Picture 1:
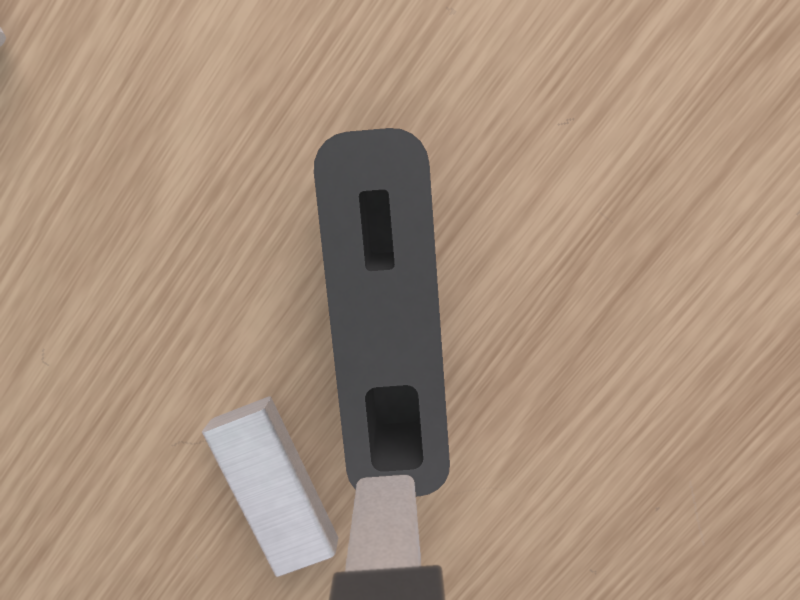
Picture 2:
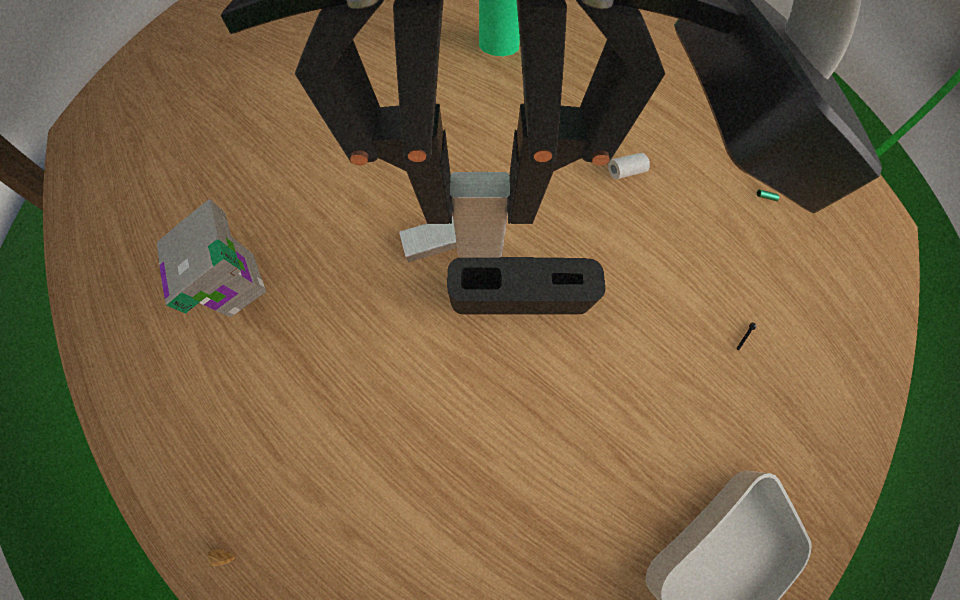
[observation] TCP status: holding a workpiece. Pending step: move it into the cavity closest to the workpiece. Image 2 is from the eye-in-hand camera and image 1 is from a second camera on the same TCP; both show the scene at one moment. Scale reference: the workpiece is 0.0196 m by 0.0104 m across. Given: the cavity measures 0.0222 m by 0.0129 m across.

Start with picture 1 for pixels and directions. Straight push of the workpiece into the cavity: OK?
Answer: Yes. It's lined up and straight, so guide it straight in.
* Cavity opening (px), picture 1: (394, 429)
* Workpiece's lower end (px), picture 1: (389, 525)
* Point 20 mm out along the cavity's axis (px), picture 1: (393, 469)
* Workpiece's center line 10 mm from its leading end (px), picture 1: (388, 560)
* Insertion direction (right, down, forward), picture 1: [0.00, -0.22, 0.98]
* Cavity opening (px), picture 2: (481, 278)
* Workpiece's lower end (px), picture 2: (480, 247)
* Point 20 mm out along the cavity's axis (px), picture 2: (481, 264)
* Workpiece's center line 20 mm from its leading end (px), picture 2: (480, 225)
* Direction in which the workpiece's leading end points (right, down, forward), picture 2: [0.00, 0.29, 0.96]
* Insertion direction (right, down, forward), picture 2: [0.00, 0.29, 0.96]
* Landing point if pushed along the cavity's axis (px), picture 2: (479, 277)
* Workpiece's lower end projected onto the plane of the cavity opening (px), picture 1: (392, 432)
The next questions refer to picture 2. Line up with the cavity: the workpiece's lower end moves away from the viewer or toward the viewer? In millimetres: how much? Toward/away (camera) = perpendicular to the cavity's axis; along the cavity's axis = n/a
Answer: 0.5 mm toward
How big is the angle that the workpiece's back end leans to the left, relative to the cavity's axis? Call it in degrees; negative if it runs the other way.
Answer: 0
